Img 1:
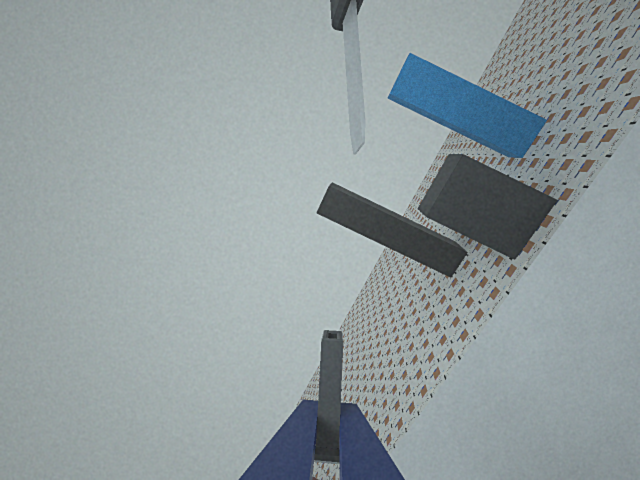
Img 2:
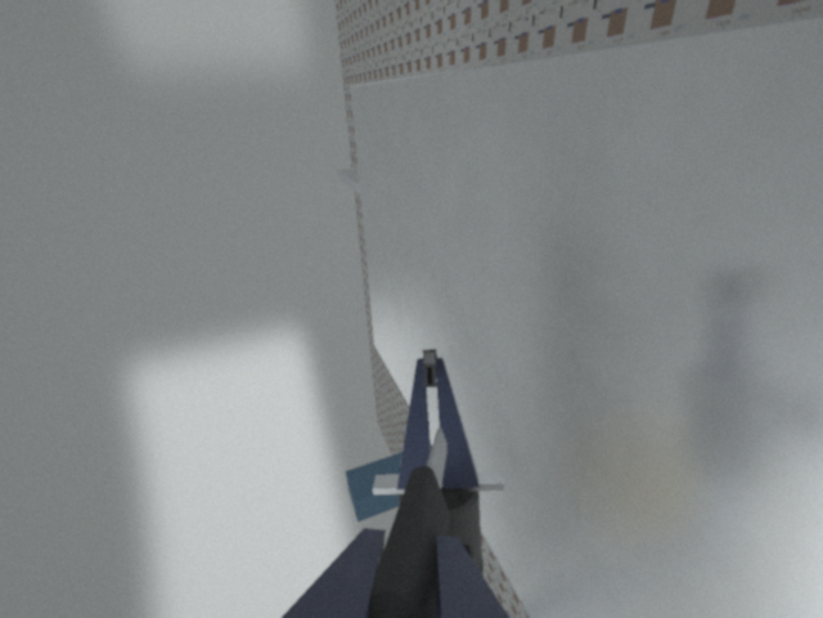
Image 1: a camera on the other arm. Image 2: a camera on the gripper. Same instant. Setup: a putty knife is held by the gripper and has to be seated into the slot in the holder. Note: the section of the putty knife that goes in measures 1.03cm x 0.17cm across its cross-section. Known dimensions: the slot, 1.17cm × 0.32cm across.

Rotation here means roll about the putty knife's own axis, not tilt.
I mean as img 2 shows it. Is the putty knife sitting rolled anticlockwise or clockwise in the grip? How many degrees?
25.1 degrees anticlockwise
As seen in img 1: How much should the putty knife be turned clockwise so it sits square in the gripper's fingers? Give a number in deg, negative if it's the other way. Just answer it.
-25.1
